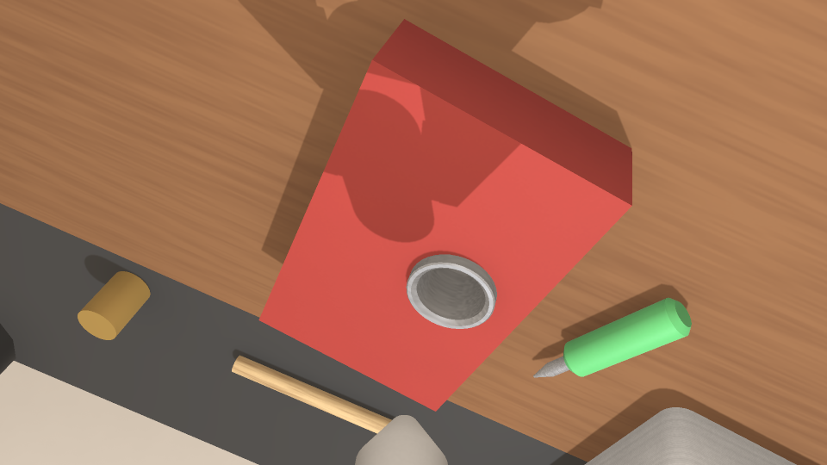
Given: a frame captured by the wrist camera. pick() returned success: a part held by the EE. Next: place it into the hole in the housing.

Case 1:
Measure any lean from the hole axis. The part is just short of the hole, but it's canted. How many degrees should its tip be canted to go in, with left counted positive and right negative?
-10°
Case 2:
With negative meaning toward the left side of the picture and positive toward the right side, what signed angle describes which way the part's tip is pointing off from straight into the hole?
-10°
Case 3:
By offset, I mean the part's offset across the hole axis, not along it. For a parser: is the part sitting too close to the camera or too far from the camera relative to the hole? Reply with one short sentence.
It is too close to the camera.
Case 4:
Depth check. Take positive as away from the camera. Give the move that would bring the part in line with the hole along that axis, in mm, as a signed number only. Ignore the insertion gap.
+1
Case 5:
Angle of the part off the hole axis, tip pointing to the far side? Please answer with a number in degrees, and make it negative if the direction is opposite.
12
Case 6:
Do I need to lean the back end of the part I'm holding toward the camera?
No.
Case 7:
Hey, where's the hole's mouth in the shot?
(449,297)
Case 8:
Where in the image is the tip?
(404,424)
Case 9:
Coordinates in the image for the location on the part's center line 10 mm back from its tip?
(402,460)
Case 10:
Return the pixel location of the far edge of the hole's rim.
(442,320)
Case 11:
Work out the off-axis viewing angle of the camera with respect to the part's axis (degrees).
47°
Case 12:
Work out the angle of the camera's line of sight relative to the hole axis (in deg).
46°
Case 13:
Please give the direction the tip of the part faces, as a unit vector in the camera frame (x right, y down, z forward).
[0.05, -0.49, 0.87]
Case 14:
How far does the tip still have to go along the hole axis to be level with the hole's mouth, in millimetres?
43 mm
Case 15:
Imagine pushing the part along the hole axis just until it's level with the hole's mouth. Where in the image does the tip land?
(447,294)
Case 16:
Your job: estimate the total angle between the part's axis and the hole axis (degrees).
16°
